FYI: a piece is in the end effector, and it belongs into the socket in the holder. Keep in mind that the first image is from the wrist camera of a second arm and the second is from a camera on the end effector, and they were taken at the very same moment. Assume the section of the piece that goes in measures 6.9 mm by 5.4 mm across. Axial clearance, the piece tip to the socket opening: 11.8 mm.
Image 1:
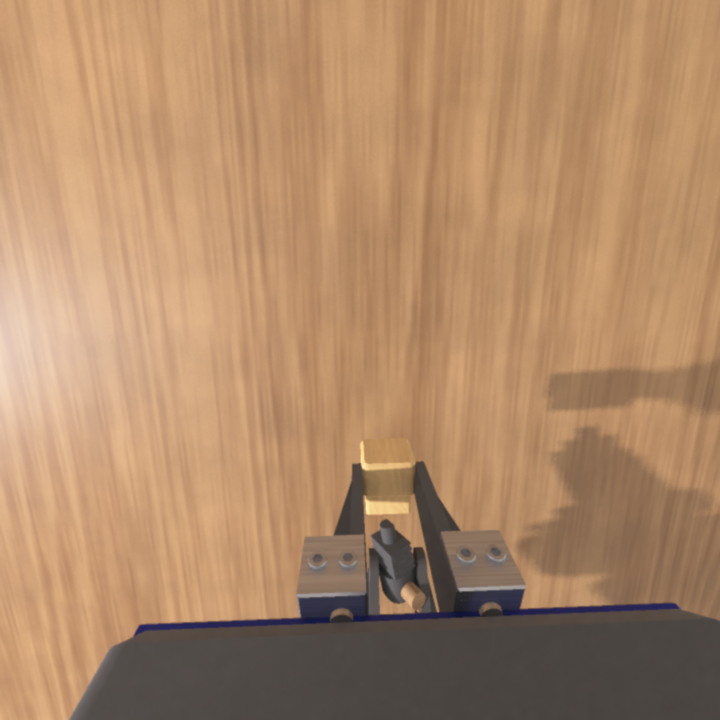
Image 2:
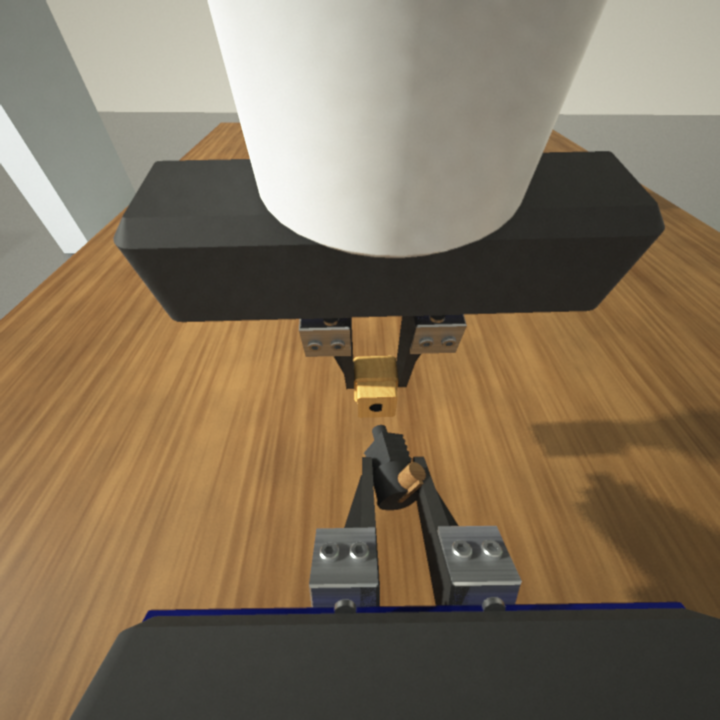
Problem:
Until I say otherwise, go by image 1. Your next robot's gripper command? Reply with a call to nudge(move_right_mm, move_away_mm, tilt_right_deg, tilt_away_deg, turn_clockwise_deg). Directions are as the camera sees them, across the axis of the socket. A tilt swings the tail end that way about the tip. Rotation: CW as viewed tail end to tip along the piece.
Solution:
nudge(-0.2, 1.2, -10, 5, -29)
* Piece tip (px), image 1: [386, 523]
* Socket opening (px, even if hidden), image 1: [386, 498]
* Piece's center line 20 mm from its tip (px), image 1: [394, 562]
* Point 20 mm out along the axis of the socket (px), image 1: [386, 536]
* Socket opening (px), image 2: [377, 407]
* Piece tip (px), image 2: [379, 429]
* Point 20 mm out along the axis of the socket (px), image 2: [380, 447]
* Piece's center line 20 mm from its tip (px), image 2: [390, 469]
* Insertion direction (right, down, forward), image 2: [-0.03, -0.77, 0.63]
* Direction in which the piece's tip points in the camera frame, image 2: [-0.19, -0.68, 0.70]
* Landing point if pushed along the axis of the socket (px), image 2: [377, 406]
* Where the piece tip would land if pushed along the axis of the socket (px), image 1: [387, 500]
